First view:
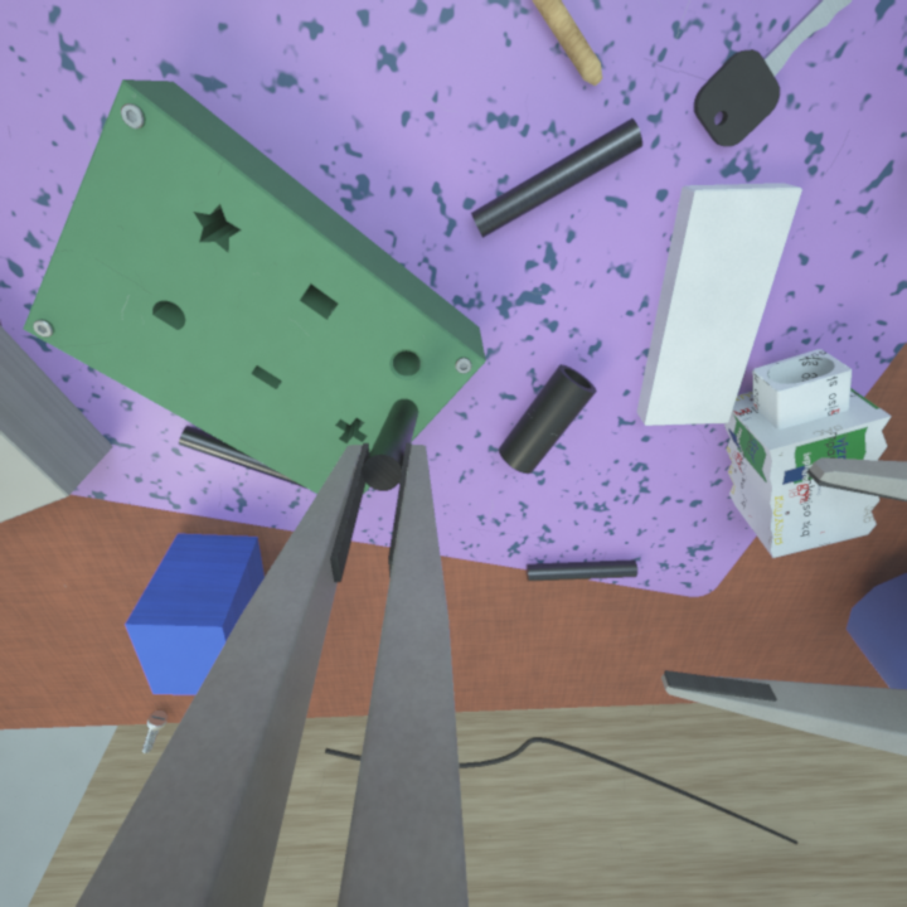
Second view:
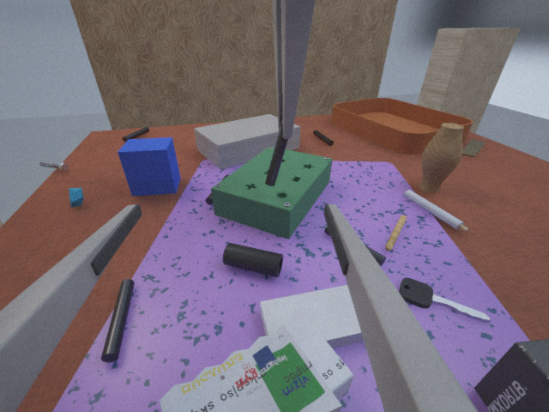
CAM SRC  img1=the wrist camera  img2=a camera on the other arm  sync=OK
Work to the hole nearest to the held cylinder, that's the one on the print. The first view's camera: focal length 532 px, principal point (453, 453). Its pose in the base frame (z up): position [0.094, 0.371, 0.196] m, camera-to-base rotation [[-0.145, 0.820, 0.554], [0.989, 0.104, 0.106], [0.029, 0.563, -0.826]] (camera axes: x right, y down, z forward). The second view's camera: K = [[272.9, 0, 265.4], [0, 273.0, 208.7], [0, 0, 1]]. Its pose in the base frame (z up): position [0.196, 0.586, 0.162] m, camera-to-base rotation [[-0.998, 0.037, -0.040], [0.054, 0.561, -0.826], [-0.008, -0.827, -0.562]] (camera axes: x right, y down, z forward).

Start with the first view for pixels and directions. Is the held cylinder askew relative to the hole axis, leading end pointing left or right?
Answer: right
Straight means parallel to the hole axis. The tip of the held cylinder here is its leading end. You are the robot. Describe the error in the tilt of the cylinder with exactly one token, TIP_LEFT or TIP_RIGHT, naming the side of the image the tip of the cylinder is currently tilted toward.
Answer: TIP_RIGHT
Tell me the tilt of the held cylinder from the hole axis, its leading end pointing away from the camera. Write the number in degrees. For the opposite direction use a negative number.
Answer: 15.1
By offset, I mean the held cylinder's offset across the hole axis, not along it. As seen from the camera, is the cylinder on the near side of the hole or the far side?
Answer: far
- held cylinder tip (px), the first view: (404, 412)
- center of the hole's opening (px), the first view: (406, 364)
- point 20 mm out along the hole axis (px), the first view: (403, 392)
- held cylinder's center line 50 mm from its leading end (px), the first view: (385, 464)
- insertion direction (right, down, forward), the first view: [-0.03, -0.56, 0.83]
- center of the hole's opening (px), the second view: (281, 194)
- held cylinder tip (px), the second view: (269, 183)
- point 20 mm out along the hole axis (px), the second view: (282, 175)
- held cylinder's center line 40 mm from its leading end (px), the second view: (282, 140)
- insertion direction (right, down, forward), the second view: [0.01, 0.83, 0.56]
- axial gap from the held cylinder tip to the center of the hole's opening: 12.1 mm
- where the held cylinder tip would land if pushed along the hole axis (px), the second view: (269, 195)
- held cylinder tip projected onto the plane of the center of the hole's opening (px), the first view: (406, 394)
